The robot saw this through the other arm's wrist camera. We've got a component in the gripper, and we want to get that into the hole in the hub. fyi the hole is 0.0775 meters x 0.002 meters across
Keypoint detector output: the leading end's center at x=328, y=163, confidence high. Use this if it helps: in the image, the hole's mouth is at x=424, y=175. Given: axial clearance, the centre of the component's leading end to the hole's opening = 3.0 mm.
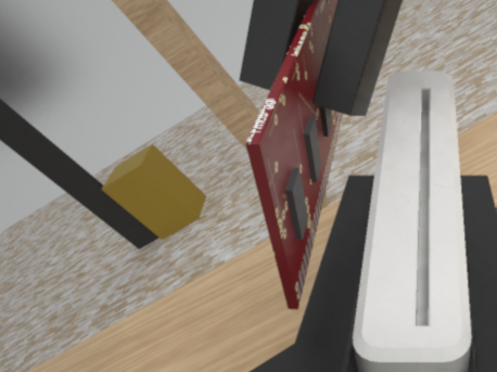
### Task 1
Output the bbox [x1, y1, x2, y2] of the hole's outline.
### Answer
[415, 90, 429, 318]
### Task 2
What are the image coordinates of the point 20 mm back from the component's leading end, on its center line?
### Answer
x=317, y=75
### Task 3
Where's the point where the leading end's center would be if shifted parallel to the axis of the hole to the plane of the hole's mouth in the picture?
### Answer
x=330, y=174
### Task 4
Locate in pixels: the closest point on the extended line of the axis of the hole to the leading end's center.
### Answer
x=424, y=164
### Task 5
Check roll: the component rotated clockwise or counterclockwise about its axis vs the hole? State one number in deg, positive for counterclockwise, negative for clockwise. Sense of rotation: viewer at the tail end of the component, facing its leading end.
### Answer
0.4
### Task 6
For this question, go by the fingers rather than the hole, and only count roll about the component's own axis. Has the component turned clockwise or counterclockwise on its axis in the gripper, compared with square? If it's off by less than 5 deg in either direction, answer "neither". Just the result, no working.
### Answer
Counterclockwise
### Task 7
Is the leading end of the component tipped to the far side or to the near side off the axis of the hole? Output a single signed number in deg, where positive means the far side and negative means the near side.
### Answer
0.3
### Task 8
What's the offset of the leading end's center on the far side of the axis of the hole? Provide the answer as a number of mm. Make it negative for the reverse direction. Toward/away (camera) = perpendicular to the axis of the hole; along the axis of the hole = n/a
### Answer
3.1
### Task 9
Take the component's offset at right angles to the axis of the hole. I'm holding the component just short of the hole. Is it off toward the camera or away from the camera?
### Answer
It's off away from the camera.
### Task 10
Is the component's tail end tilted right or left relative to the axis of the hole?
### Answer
Right
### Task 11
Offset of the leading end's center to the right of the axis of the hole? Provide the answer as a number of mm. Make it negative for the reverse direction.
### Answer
-20.0
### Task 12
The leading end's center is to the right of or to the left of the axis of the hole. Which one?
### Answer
Left
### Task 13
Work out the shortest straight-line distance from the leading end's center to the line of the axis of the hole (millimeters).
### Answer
20.3
